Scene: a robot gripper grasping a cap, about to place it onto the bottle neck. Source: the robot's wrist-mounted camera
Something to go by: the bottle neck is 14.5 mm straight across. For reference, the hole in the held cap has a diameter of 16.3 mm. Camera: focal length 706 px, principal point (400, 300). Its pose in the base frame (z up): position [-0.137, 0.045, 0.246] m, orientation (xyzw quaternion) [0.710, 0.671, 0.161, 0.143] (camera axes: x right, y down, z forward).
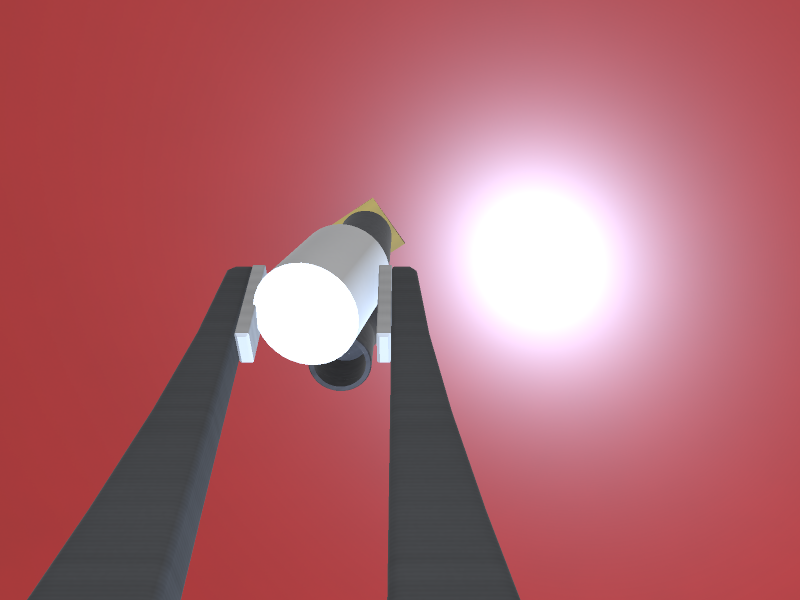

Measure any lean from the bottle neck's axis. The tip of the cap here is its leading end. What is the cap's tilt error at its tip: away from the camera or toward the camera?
The tip is off by 4° toward the camera.

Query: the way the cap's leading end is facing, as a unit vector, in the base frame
[0.06, 0.24, -0.97]

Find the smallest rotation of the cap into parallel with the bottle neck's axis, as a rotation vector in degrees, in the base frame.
[-11, -1, -1]

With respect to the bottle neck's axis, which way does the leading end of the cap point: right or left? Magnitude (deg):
Right, 11°

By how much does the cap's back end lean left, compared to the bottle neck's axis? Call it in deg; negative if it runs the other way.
+11

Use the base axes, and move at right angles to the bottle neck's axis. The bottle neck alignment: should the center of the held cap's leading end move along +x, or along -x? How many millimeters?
+x, 24.1 mm

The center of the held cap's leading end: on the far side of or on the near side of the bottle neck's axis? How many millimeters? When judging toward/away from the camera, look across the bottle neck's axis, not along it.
Near side, 24.2 mm

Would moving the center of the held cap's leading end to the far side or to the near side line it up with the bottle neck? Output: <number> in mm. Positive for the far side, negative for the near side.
+24.2
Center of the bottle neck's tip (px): (339, 363)
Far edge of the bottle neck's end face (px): (333, 390)
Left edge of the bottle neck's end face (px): (308, 356)
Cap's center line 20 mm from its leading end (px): (313, 305)
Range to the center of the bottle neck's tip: 16.1 cm
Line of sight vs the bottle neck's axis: 27°
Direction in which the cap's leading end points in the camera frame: [0.20, -0.37, 0.91]
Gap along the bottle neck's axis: 5.6 mm
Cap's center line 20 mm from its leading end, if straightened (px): (334, 304)
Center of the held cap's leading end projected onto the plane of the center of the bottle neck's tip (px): (346, 260)
